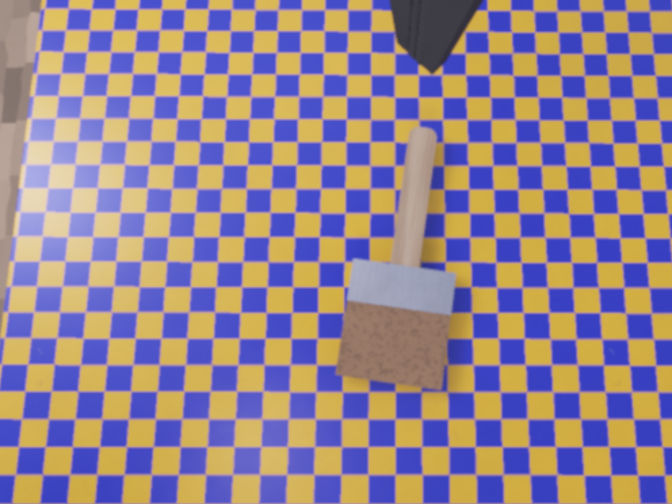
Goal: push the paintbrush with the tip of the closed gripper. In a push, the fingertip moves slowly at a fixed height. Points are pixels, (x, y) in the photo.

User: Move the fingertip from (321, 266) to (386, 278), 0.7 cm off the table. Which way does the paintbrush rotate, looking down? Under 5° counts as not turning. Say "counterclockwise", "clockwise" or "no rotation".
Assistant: no rotation
